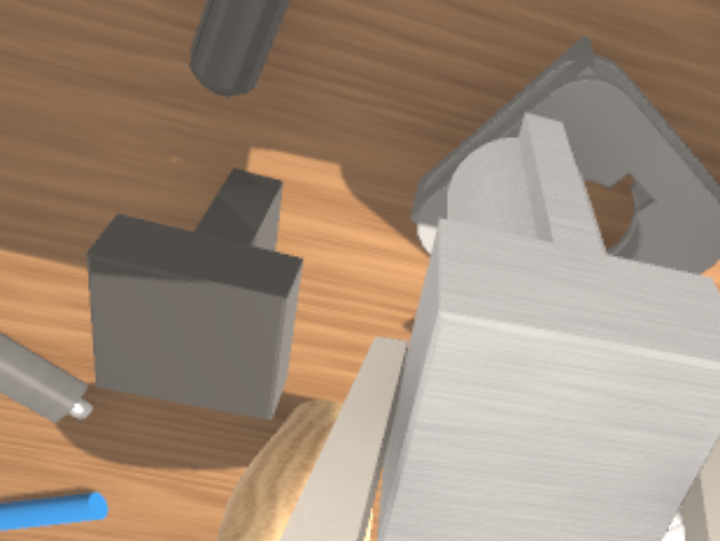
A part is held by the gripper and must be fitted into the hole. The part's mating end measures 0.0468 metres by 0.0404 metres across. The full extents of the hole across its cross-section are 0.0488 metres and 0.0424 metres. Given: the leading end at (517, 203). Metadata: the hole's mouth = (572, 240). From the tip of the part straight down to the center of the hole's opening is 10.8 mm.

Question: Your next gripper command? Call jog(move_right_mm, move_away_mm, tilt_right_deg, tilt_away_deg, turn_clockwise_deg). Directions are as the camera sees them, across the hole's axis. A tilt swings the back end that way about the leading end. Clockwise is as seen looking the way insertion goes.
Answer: jog(16.6, 19.7, -6, 4, 31)
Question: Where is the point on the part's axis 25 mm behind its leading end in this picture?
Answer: (524, 247)
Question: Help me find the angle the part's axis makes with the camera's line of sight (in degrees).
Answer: 27
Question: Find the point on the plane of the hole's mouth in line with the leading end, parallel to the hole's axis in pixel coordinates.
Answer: (518, 185)
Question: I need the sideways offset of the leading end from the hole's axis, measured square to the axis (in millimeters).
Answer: 25.7
